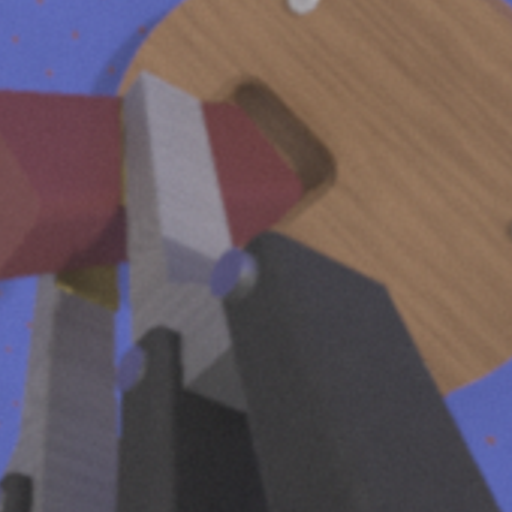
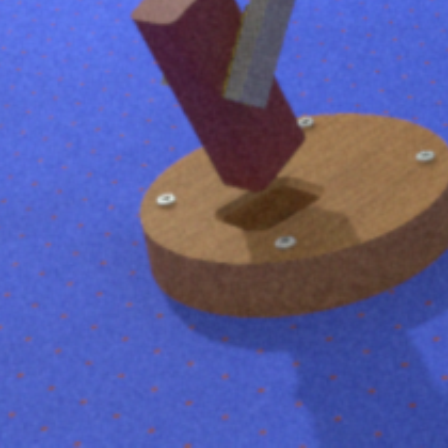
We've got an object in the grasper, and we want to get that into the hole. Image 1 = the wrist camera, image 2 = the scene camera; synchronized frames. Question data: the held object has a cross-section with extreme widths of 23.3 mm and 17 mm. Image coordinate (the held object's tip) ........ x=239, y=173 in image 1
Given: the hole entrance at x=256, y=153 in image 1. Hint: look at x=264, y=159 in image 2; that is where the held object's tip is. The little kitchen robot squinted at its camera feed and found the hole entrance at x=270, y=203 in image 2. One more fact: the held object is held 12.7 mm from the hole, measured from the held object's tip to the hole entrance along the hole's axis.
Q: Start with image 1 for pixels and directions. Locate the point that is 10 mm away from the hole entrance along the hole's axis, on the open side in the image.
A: x=238, y=167
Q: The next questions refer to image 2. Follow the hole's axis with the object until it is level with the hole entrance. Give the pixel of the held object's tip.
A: x=271, y=200
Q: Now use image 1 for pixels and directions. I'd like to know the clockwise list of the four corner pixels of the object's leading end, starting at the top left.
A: x=231, y=95, x=309, y=190, x=247, y=252, x=178, y=158
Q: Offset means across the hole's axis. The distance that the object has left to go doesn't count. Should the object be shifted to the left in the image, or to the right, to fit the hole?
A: It should be shifted to the left.
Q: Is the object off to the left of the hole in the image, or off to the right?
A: It's off to the right.
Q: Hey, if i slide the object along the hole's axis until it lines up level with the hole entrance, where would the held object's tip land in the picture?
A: x=262, y=155
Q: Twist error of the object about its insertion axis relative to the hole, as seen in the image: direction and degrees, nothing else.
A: counterclockwise 5°
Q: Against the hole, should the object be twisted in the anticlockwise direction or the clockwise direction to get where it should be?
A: clockwise
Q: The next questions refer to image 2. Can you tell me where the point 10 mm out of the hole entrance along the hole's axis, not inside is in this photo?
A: x=264, y=170
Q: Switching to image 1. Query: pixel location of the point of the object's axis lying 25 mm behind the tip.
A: x=150, y=177
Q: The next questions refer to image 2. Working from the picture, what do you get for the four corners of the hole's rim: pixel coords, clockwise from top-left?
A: x=215, y=214, x=280, y=177, x=325, y=191, x=259, y=230
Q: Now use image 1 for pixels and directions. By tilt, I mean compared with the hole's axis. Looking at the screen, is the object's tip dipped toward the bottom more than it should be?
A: Yes
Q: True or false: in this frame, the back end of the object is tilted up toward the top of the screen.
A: True
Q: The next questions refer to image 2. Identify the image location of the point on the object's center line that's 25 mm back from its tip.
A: x=228, y=92
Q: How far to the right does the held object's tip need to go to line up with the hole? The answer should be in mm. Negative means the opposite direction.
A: -0.5
